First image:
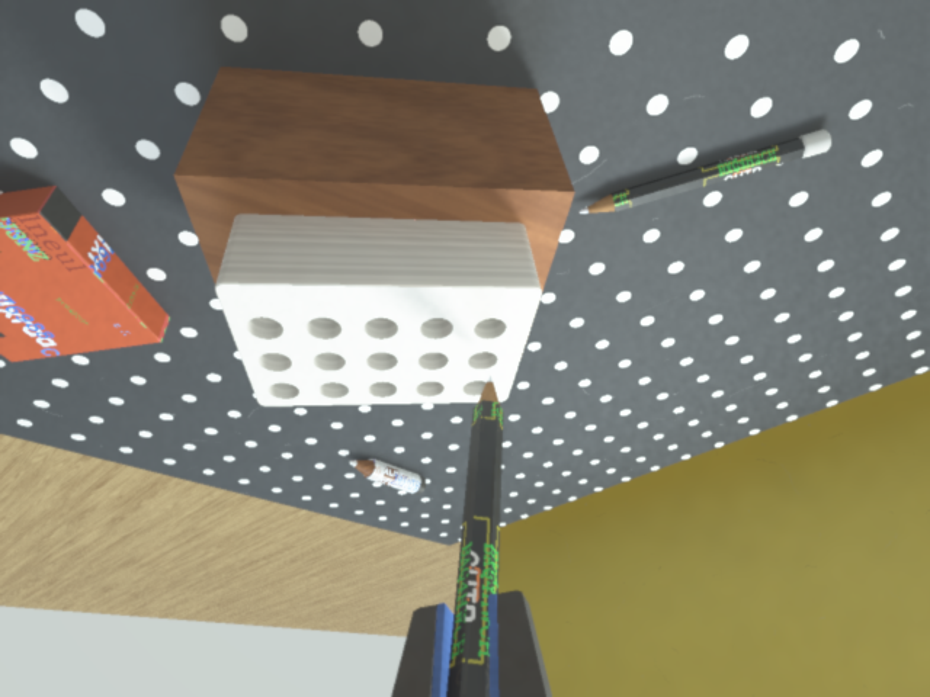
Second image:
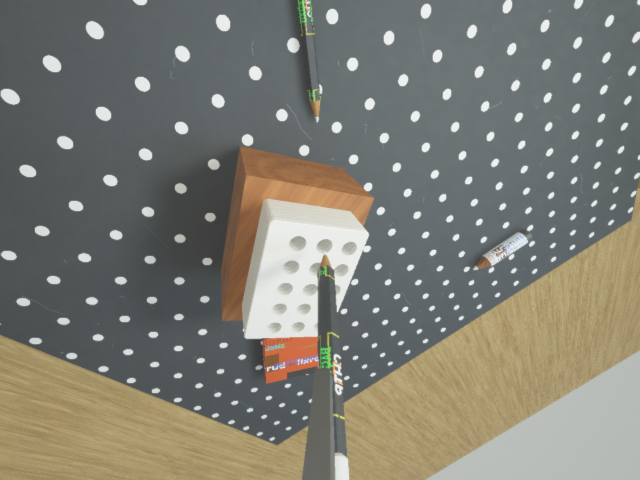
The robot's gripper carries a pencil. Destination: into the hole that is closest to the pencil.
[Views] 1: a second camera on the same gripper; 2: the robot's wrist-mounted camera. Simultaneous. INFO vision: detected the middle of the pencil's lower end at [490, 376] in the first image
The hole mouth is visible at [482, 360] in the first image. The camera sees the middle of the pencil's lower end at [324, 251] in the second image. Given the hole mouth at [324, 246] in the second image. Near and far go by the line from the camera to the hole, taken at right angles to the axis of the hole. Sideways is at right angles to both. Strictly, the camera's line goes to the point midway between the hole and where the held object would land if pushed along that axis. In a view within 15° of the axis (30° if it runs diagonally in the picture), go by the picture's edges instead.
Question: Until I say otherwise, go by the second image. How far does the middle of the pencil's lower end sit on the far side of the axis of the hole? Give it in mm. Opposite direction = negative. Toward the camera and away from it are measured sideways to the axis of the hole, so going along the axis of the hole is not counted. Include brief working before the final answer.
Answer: The second image: leading end at [324, 251], hole at [324, 246]
The first image: leading end at [490, 376], hole at [482, 360]
Let g be the gap along the axis, d the offset away from the second image's camera, and s the offset to the right in the second image
s ≈ -1.5 mm
In the second image it looks 3.3 mm out along the axis: 0.61 g + 0.79 d = 3.3
In the first image it looks 2.0 mm across the axis (right is positive): -0.89 d + 0.46 s = 2.0
Solving: g = 9.3 mm, d = -3.0 mm
Answer: -3.0
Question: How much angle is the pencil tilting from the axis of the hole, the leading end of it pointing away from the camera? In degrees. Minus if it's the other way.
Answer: 0
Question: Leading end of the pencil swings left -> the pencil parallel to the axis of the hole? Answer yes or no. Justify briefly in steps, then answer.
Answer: Leading end at [324, 251]
50 mm back along its center line: [327, 316]
If it were straight, that would be at [353, 305]
The difference has a component of 28.5 px left
At about 1.96 px/mm, that's 28.5 / 1.96 = 14.5 mm
Its back end leans asin(14.5 / 50) = 17° that way, so its leading end points right
Answer: yes
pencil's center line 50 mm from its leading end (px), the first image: [483, 489]
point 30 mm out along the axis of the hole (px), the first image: [492, 430]
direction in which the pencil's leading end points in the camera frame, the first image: [0.08, -0.62, 0.78]
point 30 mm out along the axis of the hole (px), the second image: [339, 273]
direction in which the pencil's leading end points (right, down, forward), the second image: [-0.02, -0.64, 0.77]
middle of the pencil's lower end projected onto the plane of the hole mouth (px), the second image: [320, 244]
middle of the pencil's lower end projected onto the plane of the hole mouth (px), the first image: [487, 356]
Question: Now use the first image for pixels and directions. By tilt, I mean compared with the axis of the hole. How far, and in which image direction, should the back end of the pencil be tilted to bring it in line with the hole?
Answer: 8° to the right
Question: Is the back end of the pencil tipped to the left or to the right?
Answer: left
